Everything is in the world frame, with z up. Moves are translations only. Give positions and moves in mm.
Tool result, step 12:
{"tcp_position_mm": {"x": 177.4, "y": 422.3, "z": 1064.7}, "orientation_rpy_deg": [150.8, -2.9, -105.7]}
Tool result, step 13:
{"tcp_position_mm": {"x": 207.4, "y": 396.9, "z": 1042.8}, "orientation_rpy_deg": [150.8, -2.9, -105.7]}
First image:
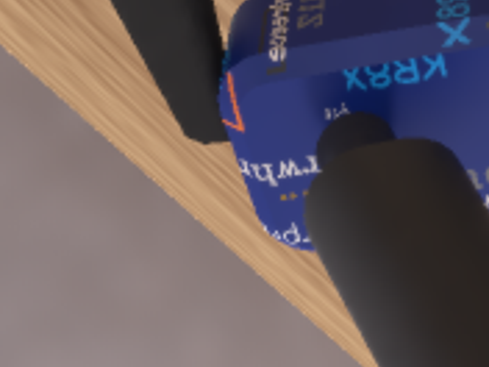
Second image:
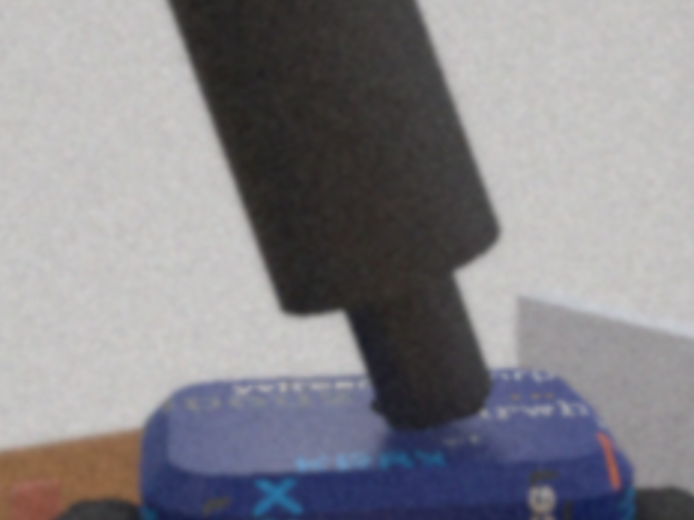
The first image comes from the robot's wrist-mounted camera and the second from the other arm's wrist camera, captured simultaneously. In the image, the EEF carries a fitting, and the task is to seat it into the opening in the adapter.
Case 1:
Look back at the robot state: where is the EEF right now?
{"x": 207.4, "y": 396.9, "z": 1042.8}

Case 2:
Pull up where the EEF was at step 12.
{"x": 177.4, "y": 422.3, "z": 1064.7}
